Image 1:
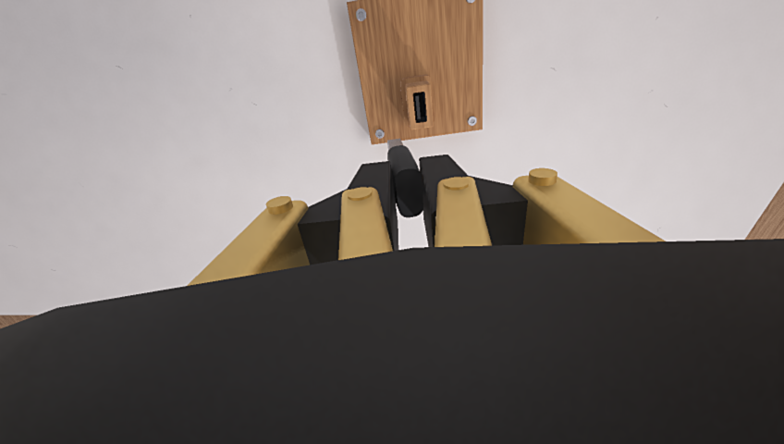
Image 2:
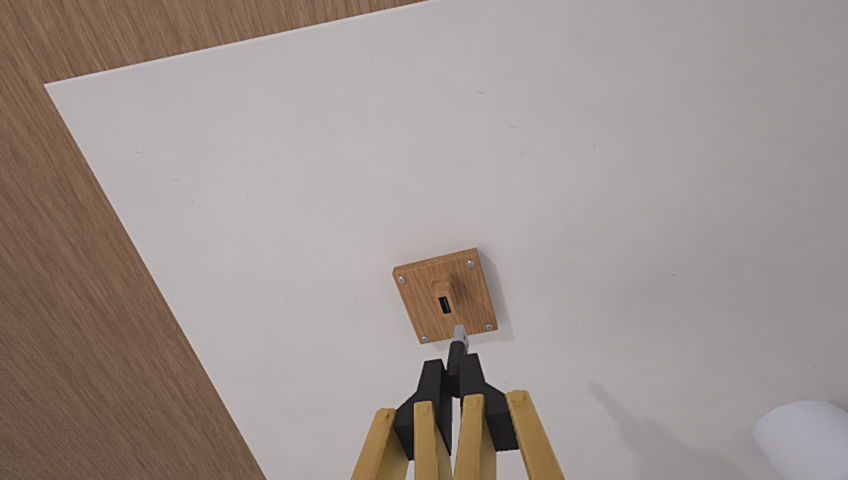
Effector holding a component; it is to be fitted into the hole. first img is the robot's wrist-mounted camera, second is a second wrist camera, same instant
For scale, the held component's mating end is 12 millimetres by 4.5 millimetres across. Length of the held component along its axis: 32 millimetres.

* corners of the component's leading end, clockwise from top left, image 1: [386, 140], [400, 138], [403, 172], [391, 173]

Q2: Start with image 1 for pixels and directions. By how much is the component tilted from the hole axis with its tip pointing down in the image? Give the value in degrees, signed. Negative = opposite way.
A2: 1
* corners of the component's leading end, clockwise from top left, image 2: [454, 325], [463, 324], [469, 342], [460, 343]
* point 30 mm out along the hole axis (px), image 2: [443, 338]

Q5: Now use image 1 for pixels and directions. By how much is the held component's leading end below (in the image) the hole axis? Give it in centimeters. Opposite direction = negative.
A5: 0.92

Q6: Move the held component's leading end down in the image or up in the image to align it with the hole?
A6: up
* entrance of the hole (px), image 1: [420, 107]
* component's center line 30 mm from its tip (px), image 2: [456, 383]
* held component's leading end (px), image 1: [395, 156]
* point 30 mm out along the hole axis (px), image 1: [426, 123]
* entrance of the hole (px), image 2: [444, 305]
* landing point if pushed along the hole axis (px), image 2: [460, 291]
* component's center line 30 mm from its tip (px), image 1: [408, 191]

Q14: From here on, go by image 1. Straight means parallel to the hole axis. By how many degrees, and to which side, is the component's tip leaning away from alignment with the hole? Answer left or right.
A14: 6 degrees, left

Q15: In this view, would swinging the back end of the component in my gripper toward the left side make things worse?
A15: No
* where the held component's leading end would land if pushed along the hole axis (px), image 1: [394, 129]

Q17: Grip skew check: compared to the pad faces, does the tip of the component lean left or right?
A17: left
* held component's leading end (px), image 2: [462, 334]
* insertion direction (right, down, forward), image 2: [0.08, -0.42, 0.91]

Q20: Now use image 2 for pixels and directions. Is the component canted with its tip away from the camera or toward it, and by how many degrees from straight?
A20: Tip toward the camera, 2°

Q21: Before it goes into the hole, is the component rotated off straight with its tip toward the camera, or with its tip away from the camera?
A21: It's rotated with its tip toward the camera.
